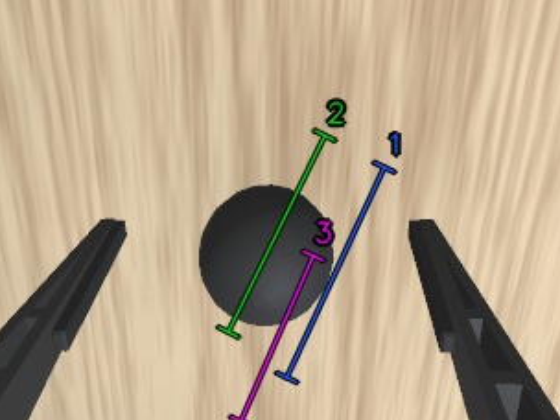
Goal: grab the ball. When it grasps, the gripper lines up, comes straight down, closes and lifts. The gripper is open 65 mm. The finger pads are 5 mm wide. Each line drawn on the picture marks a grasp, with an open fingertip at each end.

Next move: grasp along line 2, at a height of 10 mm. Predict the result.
It's held firmly, and lifts cleanly.
